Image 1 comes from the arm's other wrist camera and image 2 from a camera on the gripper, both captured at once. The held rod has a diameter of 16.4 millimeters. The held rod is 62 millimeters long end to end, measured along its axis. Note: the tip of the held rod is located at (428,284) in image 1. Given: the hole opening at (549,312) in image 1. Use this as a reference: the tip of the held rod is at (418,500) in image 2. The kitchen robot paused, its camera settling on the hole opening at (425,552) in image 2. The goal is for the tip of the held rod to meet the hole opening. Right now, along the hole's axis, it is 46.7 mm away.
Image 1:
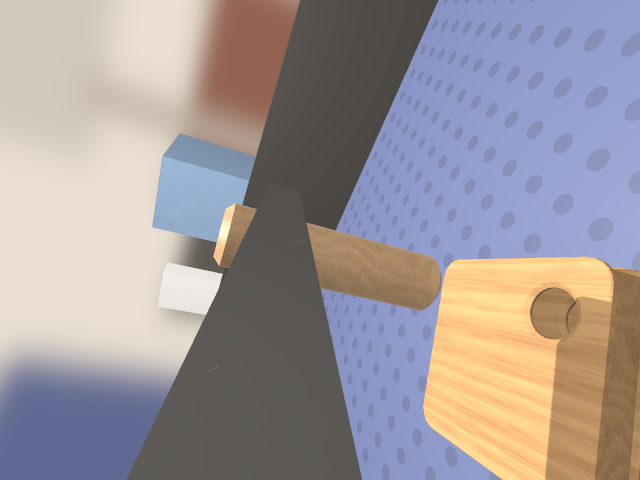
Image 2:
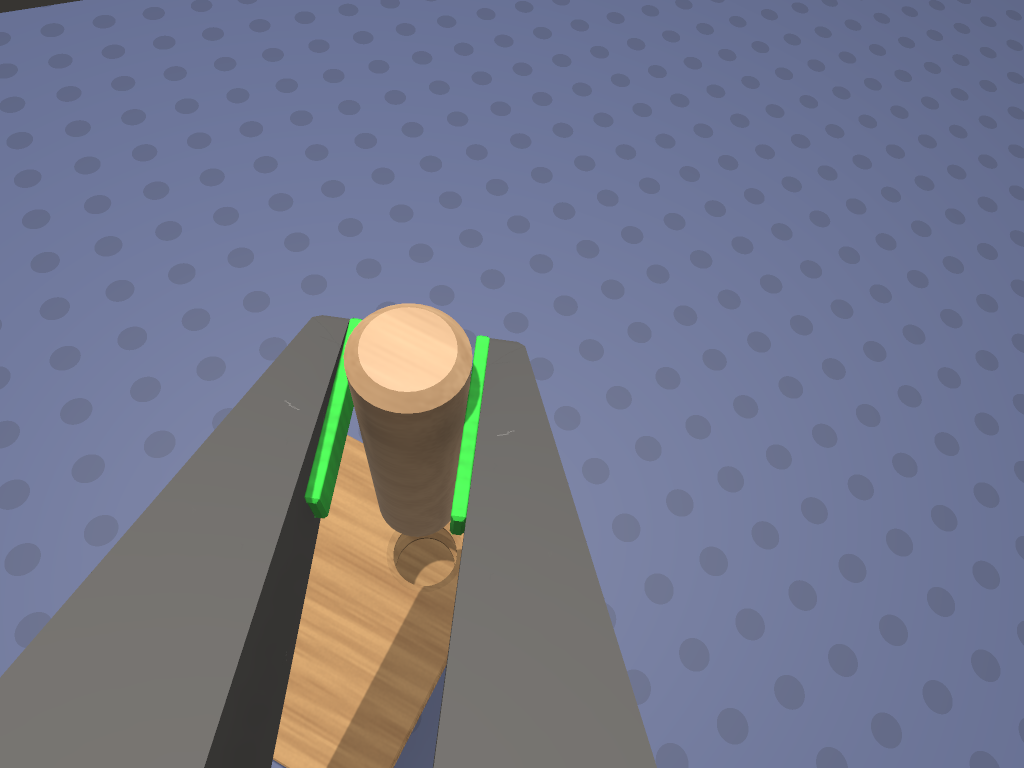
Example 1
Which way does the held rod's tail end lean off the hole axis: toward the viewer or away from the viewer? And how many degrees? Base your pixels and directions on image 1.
0.7° away
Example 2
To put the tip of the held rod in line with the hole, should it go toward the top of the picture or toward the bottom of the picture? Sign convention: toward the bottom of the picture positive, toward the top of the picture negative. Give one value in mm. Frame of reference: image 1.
-0.3
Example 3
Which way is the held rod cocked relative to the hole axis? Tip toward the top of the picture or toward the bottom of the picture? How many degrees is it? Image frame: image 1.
0.4° down
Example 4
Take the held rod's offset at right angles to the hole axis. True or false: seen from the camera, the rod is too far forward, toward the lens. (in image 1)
False
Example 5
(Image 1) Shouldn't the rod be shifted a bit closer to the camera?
Yes
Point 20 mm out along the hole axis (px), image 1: (502,300)
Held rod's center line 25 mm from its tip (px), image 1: (352,265)
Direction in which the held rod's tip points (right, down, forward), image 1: [0.93, 0.24, 0.26]
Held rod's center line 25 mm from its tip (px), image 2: (415,456)
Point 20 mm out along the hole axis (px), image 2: (424,534)
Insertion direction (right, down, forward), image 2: [-0.11, 0.45, 0.88]
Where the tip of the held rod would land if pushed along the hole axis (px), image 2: (421,551)
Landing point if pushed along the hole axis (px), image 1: (546,312)
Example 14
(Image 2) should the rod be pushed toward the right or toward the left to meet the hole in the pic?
toward the right
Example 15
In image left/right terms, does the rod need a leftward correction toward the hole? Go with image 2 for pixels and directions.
No
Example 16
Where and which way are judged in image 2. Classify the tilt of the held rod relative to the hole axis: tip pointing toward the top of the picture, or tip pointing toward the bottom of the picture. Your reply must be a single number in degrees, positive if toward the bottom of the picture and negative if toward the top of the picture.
0.7
